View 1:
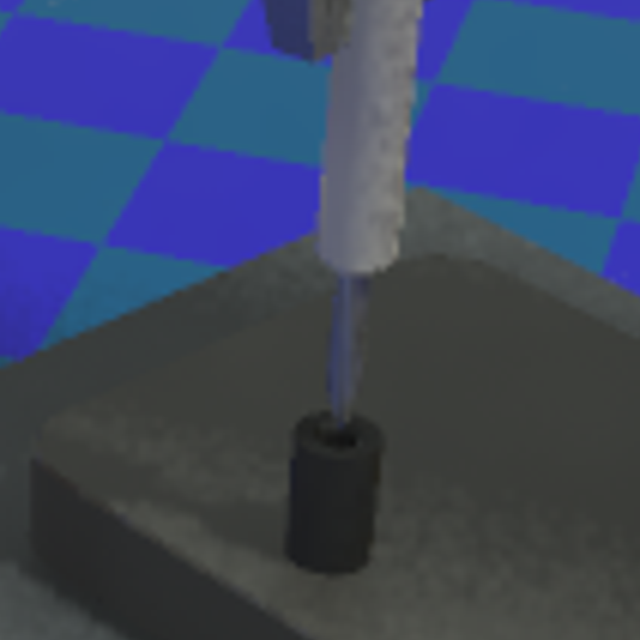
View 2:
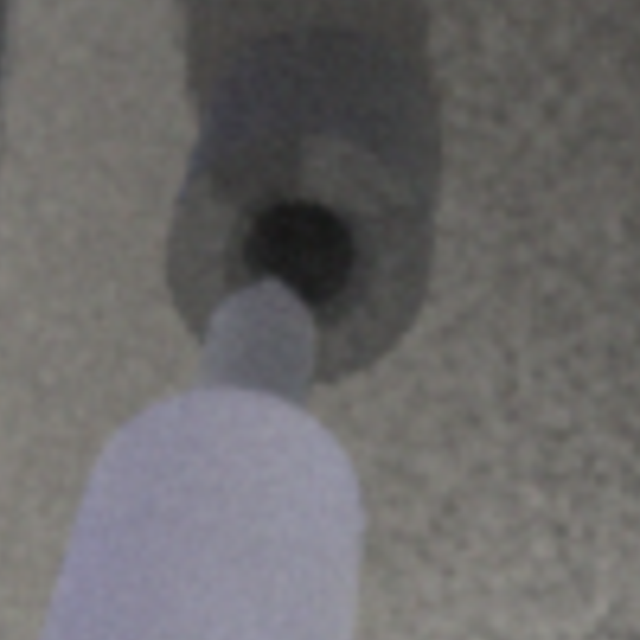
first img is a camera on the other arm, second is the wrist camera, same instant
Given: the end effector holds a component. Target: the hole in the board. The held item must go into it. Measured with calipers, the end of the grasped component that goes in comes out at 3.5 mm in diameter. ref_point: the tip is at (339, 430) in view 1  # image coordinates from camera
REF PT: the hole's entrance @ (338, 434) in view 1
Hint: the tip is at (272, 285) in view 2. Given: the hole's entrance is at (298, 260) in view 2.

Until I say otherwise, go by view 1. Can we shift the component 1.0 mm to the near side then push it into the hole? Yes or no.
No. That move goes the wrong way. Shift the component 1.0 mm to the far side. Then push it straight in.
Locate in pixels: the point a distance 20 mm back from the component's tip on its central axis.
(355, 252)
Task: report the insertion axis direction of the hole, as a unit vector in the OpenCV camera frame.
[-0.05, 0.86, 0.50]
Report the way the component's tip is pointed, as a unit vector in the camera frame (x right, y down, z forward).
[-0.05, 0.86, 0.50]
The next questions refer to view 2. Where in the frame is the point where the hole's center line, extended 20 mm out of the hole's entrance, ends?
(255, 485)
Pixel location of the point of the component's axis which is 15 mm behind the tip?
(237, 452)
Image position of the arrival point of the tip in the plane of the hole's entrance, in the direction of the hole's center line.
(274, 275)
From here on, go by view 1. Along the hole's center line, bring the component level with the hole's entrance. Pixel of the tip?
(338, 439)
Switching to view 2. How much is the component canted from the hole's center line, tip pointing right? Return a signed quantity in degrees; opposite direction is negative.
0
